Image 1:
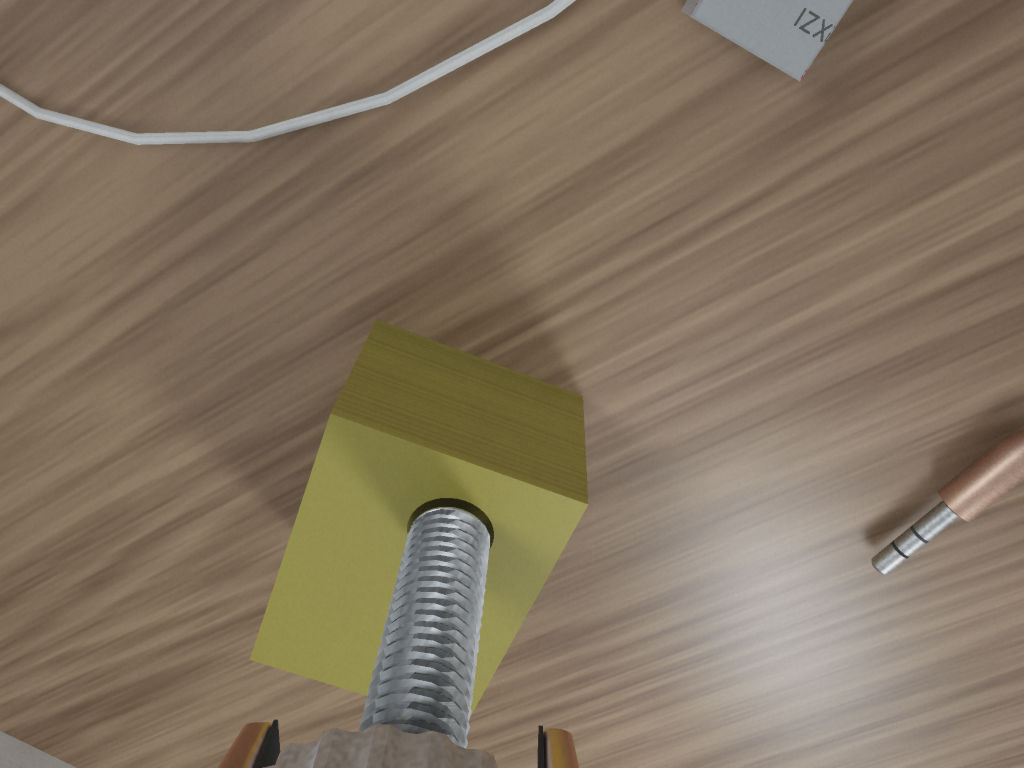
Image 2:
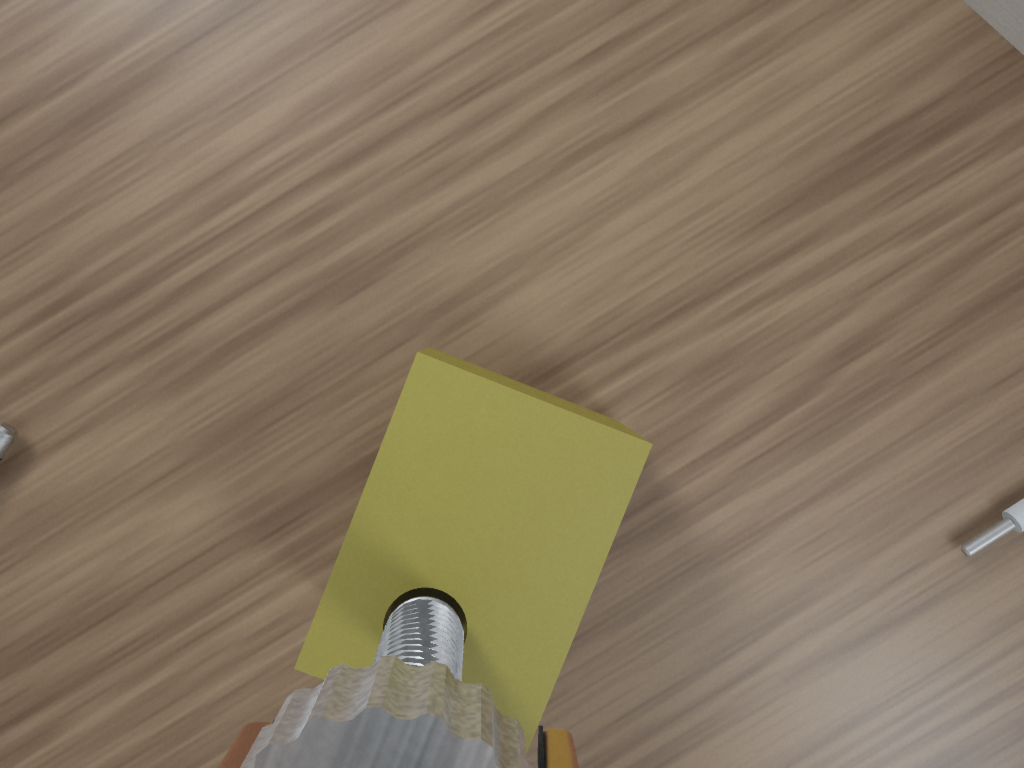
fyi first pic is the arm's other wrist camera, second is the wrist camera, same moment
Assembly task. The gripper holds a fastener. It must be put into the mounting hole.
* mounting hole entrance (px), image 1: [450, 533]
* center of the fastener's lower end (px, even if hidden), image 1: [449, 537]
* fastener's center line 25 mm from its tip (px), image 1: [435, 613]
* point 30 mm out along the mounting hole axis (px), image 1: [433, 625]
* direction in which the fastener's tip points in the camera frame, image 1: [0.05, -0.48, 0.87]
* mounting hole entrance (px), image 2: [425, 628]
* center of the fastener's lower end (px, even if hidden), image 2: [424, 633]
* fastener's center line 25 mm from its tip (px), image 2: [416, 676]
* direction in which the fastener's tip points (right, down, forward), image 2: [-0.04, -0.07, 1.00]
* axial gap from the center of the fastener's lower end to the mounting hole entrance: 2 mm
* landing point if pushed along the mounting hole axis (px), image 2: [425, 630]
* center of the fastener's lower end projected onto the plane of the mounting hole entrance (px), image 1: [450, 531]
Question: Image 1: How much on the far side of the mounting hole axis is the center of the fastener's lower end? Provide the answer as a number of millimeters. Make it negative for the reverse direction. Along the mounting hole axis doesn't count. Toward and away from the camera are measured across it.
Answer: 0
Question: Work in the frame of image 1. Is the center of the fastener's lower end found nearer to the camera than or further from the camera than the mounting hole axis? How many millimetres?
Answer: 0 mm
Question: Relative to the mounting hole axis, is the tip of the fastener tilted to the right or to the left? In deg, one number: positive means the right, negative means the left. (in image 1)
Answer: 0
